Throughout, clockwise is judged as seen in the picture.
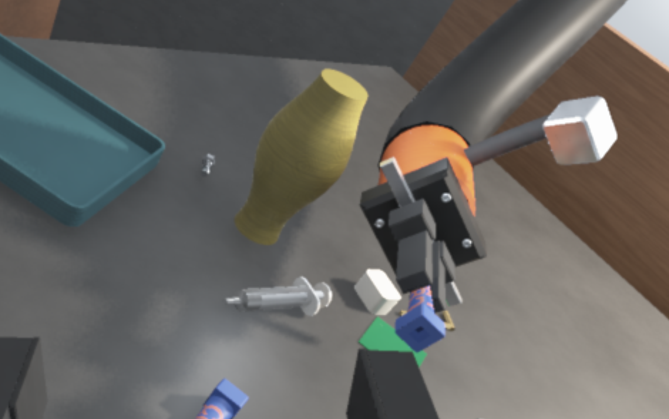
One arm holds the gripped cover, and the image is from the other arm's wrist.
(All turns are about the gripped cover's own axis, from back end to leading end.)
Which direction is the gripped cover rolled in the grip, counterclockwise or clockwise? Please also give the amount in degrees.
counterclockwise, 17°
